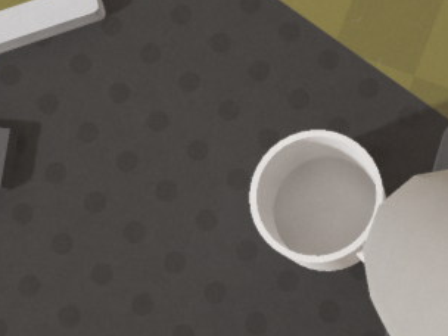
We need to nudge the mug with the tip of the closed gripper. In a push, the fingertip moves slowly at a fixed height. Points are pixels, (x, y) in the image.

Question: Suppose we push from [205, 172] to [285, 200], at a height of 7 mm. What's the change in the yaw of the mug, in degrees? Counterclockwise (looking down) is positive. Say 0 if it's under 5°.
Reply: 0
